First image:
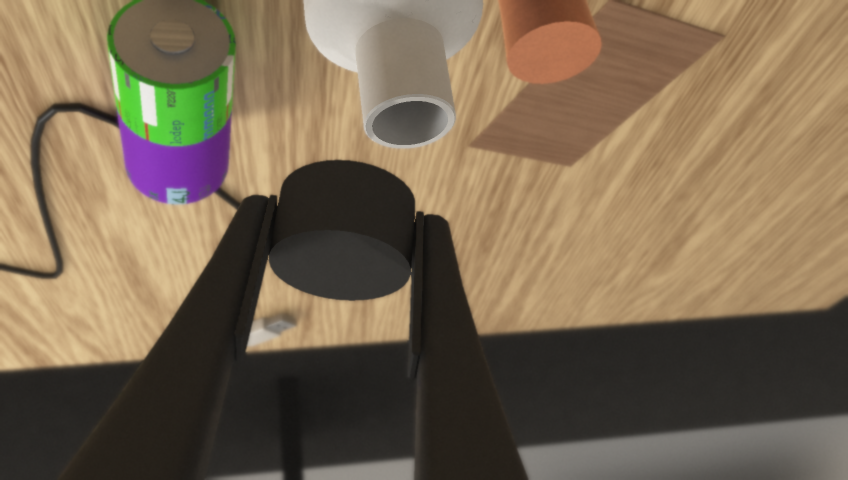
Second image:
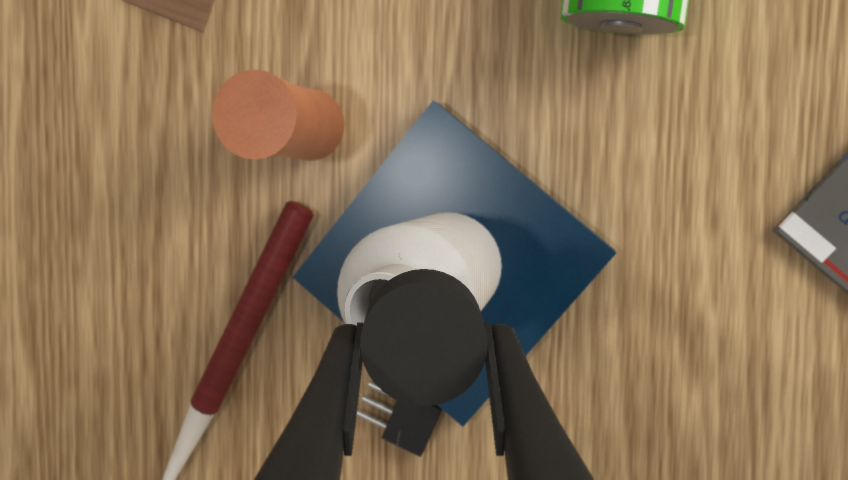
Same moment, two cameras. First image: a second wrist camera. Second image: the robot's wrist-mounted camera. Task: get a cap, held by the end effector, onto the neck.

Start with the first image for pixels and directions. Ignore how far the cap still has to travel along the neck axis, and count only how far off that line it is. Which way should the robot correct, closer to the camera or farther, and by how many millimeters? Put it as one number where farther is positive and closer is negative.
+2 mm

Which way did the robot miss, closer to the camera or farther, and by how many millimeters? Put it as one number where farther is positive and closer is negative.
-2 mm

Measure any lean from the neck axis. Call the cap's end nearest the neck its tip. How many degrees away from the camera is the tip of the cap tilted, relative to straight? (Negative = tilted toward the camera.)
5°

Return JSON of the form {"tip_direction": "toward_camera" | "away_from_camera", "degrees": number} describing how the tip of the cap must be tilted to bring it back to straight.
{"tip_direction": "toward_camera", "degrees": 5}

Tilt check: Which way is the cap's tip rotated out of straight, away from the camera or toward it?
The tip is rotated 5° away from the camera.

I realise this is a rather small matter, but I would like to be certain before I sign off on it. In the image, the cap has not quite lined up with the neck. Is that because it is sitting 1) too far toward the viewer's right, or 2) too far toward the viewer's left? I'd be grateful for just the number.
2

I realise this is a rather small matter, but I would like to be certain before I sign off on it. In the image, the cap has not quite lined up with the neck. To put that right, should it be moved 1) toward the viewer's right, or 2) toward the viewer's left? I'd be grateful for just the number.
1

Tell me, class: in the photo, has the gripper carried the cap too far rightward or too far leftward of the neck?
It has carried it too far leftward.

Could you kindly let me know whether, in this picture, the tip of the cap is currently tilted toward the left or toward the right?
The tip is tilted toward the right.

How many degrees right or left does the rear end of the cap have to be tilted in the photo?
10° right.

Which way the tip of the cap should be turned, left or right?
It should be turned to the left.
